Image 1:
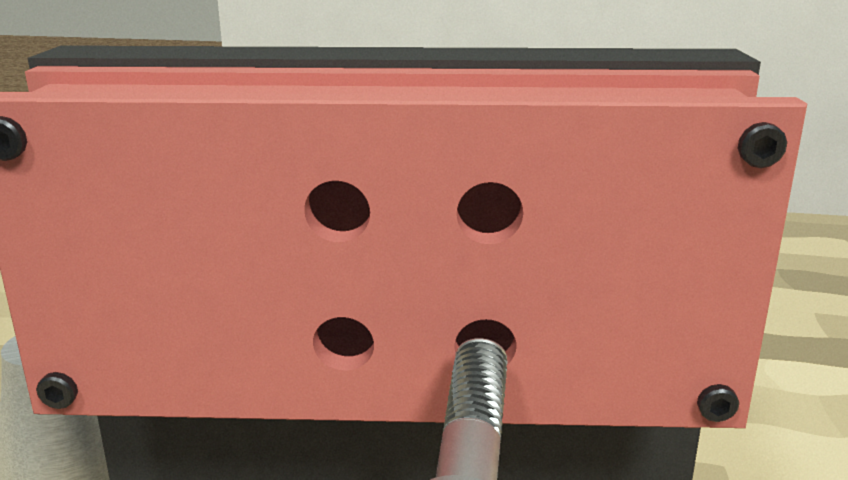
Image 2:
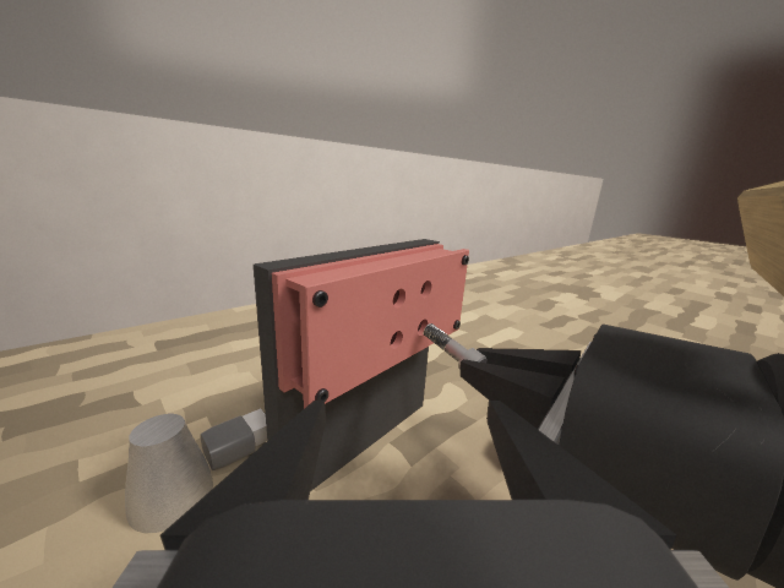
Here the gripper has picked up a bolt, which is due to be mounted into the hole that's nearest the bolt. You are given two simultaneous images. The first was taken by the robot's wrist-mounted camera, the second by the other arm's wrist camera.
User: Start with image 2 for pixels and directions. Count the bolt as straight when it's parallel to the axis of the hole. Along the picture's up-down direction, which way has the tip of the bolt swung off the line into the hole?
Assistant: Upward
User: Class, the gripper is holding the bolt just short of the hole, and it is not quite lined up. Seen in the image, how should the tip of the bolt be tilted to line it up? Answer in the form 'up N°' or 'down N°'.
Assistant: down 14°
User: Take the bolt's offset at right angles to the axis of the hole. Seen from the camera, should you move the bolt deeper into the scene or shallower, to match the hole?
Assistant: Deeper
